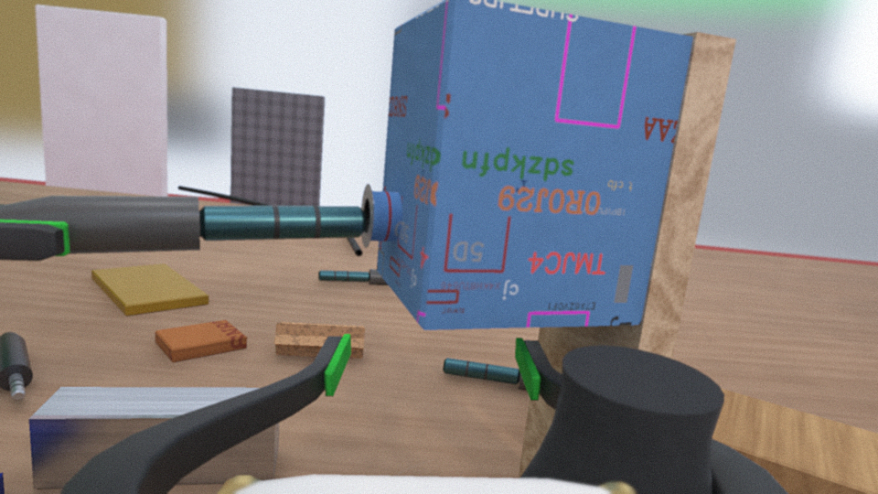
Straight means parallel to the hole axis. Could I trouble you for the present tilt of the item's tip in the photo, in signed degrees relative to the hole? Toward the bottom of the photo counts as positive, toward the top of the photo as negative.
-2.7°
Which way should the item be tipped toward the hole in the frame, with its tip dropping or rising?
dropping
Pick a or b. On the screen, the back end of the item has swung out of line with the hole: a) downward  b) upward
a
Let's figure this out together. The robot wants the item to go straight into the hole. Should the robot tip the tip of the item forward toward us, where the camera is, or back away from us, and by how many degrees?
Forward toward us, 5.2 degrees.
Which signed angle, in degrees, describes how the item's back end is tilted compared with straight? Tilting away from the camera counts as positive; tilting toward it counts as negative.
-5.2°
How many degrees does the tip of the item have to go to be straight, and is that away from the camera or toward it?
5.2°, toward the camera
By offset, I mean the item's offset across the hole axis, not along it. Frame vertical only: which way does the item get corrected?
Toward the top
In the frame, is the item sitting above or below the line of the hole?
Below
